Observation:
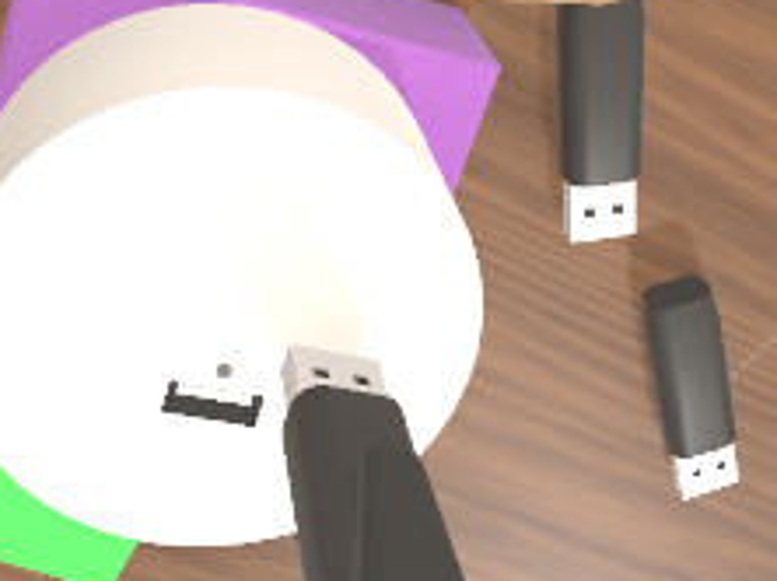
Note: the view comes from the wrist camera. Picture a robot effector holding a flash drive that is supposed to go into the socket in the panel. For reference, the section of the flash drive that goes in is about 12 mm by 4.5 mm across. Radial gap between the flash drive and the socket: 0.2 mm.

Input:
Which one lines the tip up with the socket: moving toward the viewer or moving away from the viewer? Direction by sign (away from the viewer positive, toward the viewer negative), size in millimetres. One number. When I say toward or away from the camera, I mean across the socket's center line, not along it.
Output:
4.2
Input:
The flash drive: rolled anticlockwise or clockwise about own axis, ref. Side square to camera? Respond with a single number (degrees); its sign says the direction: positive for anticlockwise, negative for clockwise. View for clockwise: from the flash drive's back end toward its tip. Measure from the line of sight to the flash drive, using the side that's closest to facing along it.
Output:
-28
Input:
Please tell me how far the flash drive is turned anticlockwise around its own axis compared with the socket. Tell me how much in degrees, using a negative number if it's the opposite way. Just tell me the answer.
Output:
0
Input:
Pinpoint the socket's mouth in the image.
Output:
(213, 404)
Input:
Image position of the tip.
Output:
(330, 365)
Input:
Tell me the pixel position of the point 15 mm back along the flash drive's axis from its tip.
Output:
(346, 437)
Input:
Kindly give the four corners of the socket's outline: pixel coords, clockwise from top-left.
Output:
(170, 379), (265, 396), (255, 427), (160, 411)
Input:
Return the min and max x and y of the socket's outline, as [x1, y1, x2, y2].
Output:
[160, 379, 265, 427]
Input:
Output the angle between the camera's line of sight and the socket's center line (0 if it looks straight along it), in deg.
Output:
34 degrees
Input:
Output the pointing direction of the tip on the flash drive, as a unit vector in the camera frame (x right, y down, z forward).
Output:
[-0.20, -0.45, 0.87]
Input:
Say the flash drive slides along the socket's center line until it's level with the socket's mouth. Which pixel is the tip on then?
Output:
(327, 356)
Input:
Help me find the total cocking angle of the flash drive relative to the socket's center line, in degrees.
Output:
1 degree
